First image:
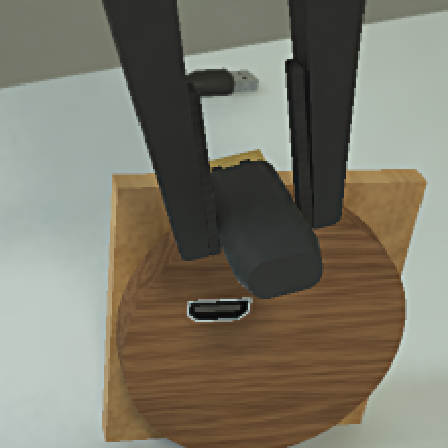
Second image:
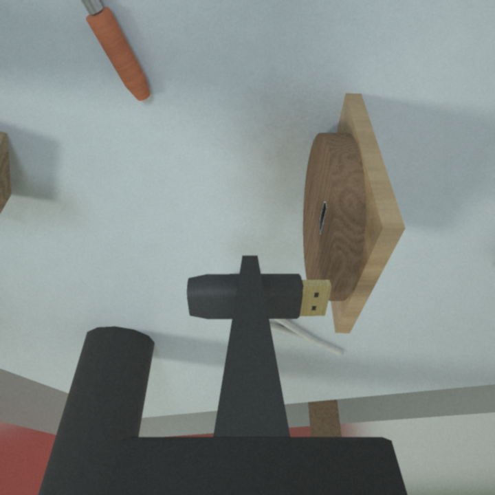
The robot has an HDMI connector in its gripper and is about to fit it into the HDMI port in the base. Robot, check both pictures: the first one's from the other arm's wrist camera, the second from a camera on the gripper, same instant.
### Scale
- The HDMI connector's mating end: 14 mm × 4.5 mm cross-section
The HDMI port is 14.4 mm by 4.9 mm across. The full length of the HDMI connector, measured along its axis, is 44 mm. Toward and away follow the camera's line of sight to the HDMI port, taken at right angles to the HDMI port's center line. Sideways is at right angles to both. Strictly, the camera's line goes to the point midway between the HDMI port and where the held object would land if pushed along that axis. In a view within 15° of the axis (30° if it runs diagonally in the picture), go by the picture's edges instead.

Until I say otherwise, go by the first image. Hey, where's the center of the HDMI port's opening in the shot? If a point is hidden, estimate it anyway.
(218, 310)
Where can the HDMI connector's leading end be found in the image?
(227, 166)
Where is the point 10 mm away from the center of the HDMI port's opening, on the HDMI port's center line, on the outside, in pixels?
(229, 334)
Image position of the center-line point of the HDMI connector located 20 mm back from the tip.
(251, 211)
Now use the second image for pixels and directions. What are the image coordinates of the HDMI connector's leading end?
(327, 296)
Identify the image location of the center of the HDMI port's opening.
(322, 216)
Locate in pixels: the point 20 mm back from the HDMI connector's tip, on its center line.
(265, 296)
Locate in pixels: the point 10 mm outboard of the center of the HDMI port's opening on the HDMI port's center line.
(297, 216)
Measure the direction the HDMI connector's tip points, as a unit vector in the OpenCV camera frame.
[1.00, 0.00, 0.02]
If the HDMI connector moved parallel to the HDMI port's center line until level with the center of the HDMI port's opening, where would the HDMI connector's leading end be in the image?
(337, 296)
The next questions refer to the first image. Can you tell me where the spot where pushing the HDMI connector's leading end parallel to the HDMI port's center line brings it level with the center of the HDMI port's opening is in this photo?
(223, 158)
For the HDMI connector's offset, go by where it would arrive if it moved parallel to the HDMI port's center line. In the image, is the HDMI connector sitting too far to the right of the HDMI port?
Yes
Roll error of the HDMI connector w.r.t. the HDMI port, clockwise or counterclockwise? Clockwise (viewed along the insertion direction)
counterclockwise
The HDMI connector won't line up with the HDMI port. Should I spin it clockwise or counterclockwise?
Spin it 13° clockwise.
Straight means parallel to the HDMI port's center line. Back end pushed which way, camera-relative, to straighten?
Away from the camera.
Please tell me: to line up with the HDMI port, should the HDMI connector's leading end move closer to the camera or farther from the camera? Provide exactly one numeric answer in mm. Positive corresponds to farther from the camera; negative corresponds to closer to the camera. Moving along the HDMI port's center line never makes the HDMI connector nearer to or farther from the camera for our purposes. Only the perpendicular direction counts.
+34.9
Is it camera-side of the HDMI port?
Yes.
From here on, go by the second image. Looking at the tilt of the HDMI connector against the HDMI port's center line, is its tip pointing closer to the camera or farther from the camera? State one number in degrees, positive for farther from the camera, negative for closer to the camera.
+2
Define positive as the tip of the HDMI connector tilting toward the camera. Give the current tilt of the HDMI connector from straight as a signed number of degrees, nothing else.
-2
